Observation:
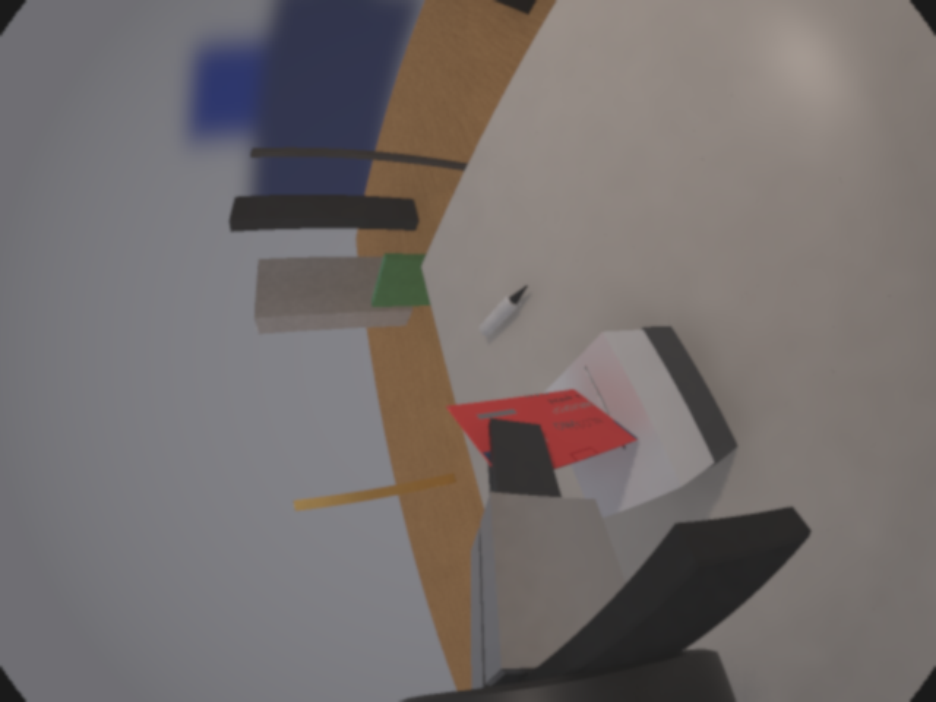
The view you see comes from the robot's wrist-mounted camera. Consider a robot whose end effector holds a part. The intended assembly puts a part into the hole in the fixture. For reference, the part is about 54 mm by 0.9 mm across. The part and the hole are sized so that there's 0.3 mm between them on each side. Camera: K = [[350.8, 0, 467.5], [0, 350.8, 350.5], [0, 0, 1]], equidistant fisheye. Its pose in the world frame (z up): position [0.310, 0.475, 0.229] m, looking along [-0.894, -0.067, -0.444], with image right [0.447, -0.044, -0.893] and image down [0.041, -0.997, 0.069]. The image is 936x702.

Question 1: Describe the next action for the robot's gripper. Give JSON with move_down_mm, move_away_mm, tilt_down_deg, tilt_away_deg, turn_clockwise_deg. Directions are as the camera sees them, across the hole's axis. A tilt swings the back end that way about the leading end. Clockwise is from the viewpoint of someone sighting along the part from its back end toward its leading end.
{"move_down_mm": -3.3, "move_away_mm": 0.9, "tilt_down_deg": 1, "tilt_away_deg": 3, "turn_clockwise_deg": 30}

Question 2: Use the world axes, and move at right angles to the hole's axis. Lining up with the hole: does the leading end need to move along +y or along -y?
+y

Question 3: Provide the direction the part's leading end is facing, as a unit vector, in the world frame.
[-0.04, -0.03, -1.00]

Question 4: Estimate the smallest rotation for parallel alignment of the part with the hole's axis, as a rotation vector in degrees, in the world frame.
[2, -2, 0]
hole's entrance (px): (604, 406)
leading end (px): (604, 412)
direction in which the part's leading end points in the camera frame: [0.88, -0.04, 0.48]
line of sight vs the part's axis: 41°
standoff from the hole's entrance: 2.6 mm
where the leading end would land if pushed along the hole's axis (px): (607, 411)
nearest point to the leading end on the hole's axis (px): (601, 407)
